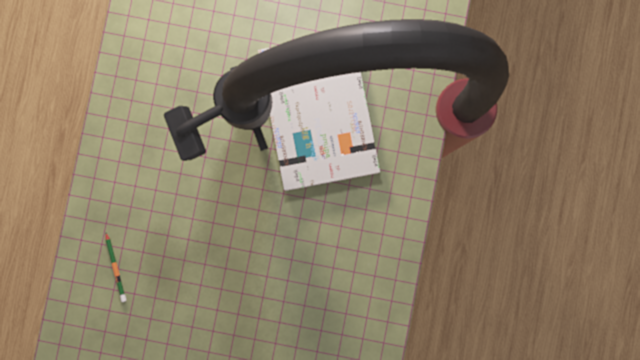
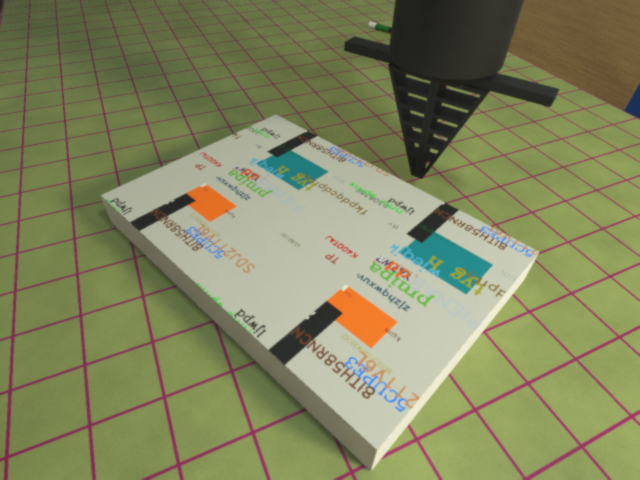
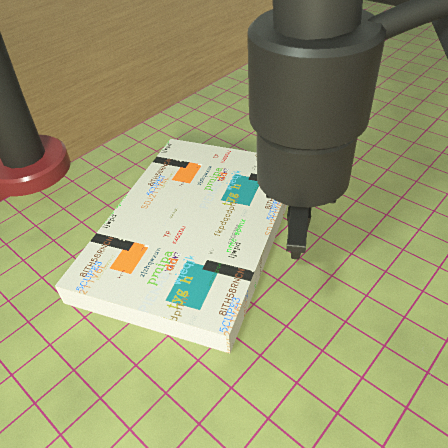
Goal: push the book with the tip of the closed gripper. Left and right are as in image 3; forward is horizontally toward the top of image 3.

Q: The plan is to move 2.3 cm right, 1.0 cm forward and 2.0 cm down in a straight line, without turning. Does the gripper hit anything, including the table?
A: Yes
